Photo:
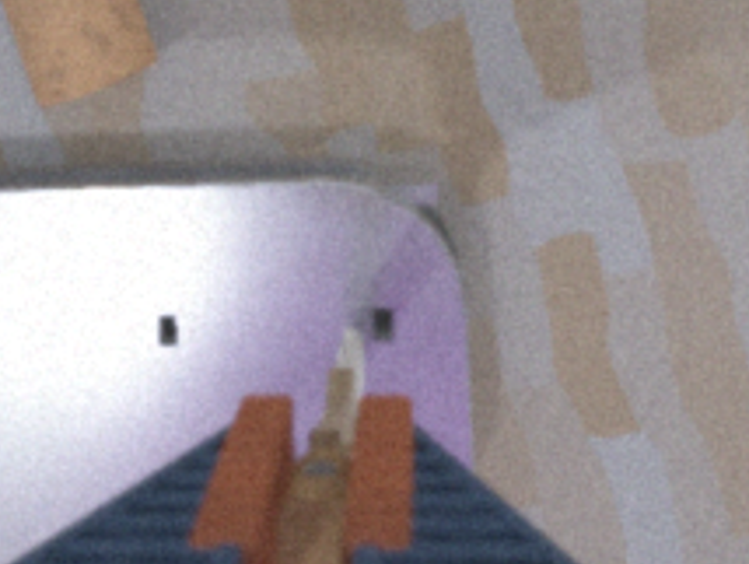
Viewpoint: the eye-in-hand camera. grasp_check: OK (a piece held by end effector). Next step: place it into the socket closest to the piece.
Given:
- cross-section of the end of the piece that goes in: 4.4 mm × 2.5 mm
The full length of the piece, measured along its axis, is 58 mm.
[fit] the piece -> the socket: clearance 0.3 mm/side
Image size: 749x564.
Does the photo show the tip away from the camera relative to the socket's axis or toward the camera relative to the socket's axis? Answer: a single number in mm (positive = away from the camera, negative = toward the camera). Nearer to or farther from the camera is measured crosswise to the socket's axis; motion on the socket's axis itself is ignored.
3.5
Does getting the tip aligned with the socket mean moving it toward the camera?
Yes
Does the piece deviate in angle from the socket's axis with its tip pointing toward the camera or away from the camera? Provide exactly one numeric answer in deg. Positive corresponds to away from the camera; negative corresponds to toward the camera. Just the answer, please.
10.1
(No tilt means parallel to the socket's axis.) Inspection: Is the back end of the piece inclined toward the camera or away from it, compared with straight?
The back end is inclined 10.1° toward the camera.
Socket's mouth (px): (383, 324)
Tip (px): (356, 346)
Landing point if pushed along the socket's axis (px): (356, 345)
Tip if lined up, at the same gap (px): (382, 326)
